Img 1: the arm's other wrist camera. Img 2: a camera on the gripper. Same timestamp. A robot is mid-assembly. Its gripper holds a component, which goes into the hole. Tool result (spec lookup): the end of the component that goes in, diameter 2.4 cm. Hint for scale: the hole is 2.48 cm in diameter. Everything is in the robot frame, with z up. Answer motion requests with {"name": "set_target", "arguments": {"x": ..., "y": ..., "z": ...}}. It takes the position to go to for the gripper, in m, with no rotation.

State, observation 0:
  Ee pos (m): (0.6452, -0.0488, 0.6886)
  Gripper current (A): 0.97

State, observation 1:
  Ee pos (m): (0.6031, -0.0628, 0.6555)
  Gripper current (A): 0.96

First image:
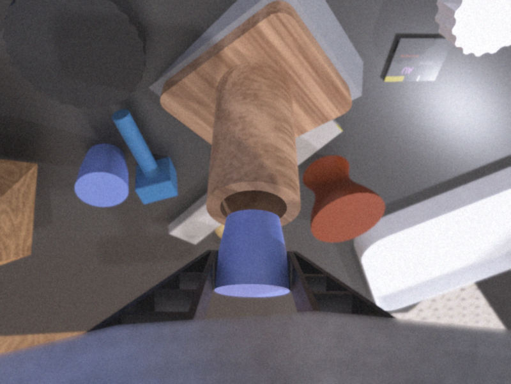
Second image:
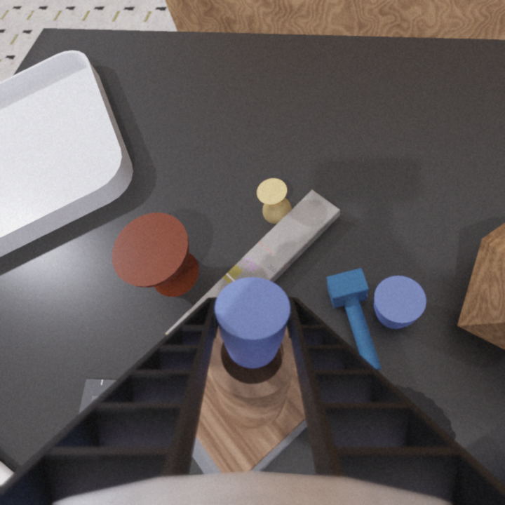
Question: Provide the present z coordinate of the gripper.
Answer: 0.6555
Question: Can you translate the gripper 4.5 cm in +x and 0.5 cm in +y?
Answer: {"name": "set_target", "arguments": {"x": 0.6481, "y": -0.0578, "z": 0.6555}}
